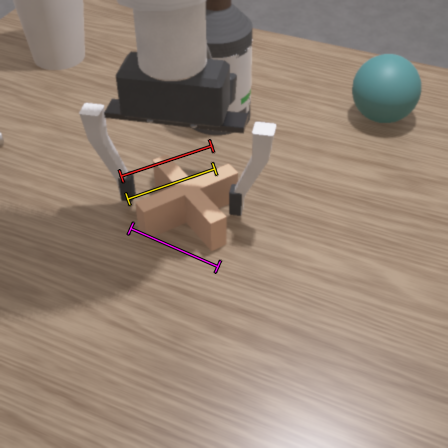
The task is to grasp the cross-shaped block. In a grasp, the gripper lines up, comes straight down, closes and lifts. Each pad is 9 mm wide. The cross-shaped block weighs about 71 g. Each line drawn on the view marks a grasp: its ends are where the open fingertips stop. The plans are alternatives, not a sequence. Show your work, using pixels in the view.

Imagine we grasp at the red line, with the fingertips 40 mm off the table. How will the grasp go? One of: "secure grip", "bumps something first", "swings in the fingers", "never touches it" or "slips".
Open fingertips: (121, 176) and (211, 146)
Way in: clear.
Between the pads: nothing. They close 8 mm short of it.
Answer: never touches it

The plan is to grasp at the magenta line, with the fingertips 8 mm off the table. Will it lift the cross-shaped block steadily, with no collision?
Open fingertips: (130, 228) and (217, 266)
Way in: clear.
The fingers overlap it by 24 mm from their tips.
They only catch its edge, so the first finger pushes it aside.
Answer: No.
